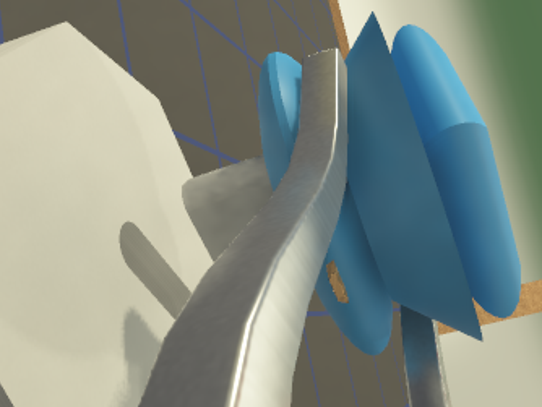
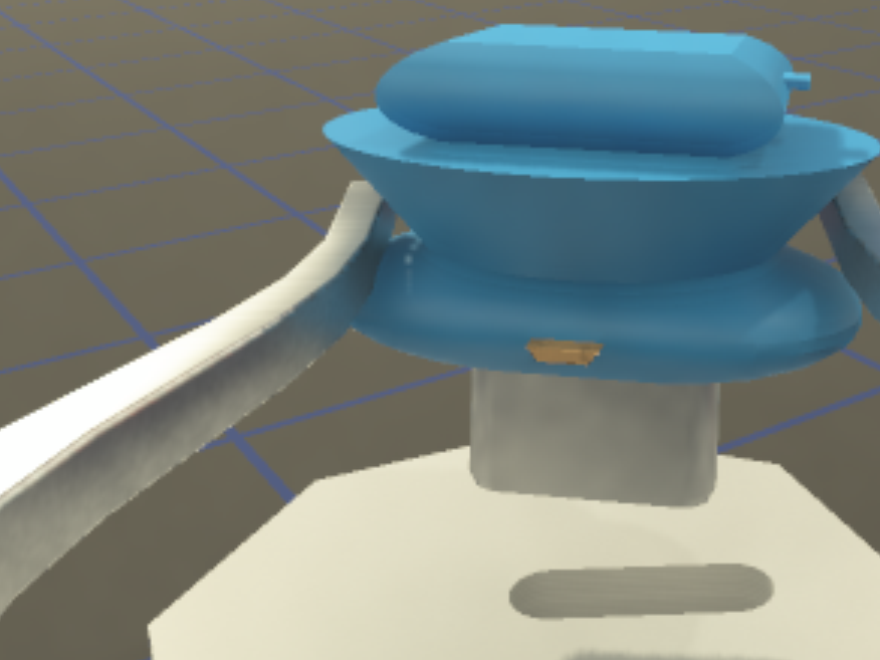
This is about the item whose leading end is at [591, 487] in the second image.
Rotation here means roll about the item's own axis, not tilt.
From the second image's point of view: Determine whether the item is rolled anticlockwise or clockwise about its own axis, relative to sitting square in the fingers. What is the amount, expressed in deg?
Clockwise, 9 degrees
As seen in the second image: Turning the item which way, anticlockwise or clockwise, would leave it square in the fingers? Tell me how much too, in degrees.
Anticlockwise, 9 degrees
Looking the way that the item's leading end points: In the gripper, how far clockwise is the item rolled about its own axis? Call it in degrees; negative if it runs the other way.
9
